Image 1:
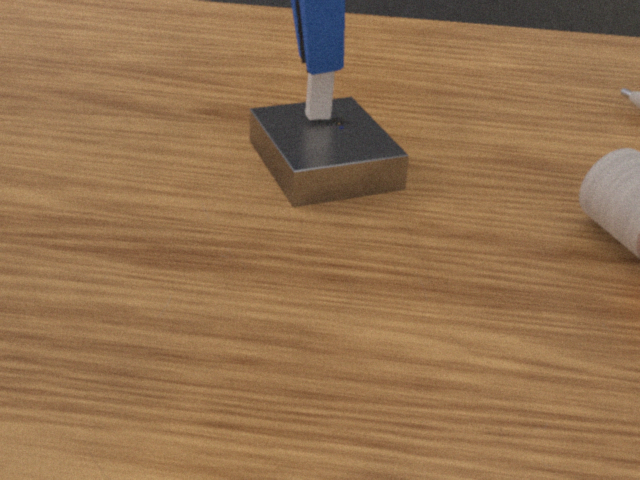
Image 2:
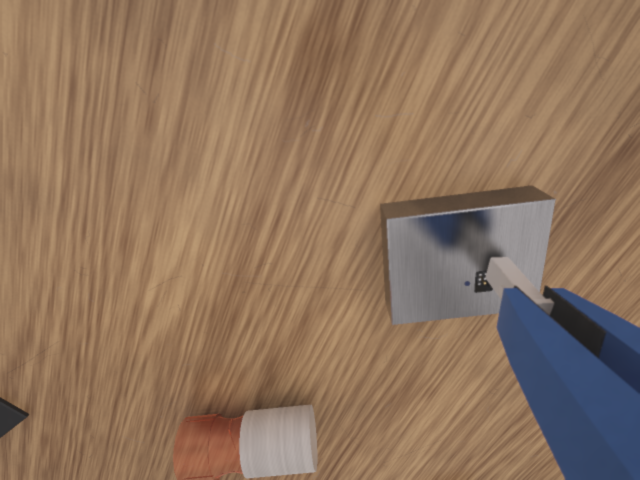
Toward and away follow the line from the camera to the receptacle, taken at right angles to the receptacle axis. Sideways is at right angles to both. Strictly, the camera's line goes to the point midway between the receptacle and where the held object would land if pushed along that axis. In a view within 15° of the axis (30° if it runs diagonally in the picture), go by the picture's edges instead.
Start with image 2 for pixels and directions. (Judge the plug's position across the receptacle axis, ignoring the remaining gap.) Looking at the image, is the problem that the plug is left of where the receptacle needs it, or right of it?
It's right of it.
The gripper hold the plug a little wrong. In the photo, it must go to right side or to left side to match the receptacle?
Left side
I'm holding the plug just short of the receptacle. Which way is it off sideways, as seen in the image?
Right.
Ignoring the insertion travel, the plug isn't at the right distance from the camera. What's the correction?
Move it farther from the camera.
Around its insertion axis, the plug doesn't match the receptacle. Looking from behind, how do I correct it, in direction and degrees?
Counter-clockwise by 7°
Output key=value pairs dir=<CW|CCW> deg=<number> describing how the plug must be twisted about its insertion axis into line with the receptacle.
dir=CCW deg=7
